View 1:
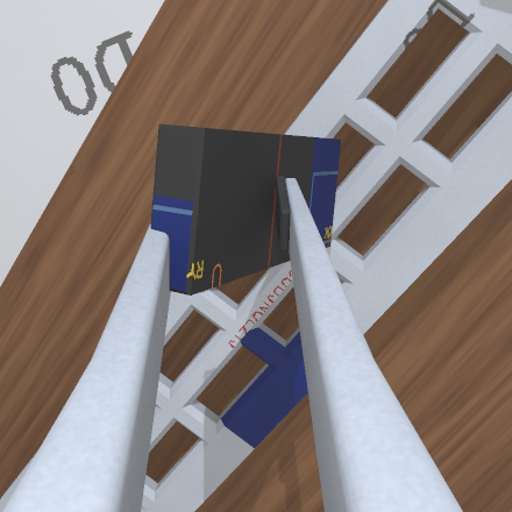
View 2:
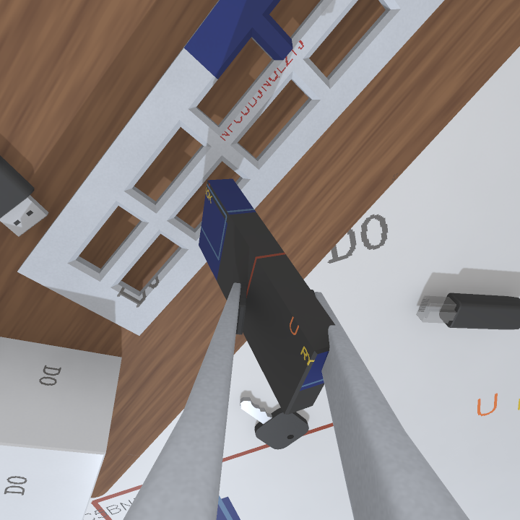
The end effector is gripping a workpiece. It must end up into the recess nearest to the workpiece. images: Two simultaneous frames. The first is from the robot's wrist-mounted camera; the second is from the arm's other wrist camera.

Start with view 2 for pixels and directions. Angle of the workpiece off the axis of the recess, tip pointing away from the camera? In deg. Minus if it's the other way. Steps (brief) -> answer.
Tip at [214, 212]
50 mm back along its center line: [282, 328]
If it were straight, that would be at [231, 297]
The difference has a component of 48.7 px farther from the camera
At about 3.35 px/mm, that's 48.7 / 3.35 = 14.5 mm
Its back end leans asin(14.5 / 50) = 17° that way, so its tip points closer to the camera
So: -17
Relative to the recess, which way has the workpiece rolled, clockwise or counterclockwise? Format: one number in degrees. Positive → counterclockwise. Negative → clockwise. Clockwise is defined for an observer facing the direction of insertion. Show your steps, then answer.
Across its tip, its midline runs from [203, 213] to [224, 211]
Matched to the recess, that would run from [206, 208] to [221, 216]
So it's rolled about 35° counterclockwise
So: +35
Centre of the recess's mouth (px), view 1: [327, 175]
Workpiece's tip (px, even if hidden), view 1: [320, 191]
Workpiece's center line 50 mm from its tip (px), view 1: [222, 203]
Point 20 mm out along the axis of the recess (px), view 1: [322, 199]
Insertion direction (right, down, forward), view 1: [0.19, -0.27, 0.94]
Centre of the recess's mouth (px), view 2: [208, 200]
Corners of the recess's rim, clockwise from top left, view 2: [222, 162], [243, 179], [195, 234], [173, 219]
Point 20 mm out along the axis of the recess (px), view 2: [212, 223]
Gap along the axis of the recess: 12.4 mm
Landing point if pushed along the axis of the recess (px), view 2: [211, 198]
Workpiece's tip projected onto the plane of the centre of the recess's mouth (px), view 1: [323, 176]
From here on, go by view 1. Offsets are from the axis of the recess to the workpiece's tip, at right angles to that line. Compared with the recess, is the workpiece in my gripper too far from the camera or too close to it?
It's too far from the camera.
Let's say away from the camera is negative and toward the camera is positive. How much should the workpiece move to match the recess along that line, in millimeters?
+0.7 mm
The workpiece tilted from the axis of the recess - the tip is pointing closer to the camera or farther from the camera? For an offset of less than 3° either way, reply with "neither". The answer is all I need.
Farther
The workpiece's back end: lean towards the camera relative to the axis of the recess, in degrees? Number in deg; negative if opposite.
+11
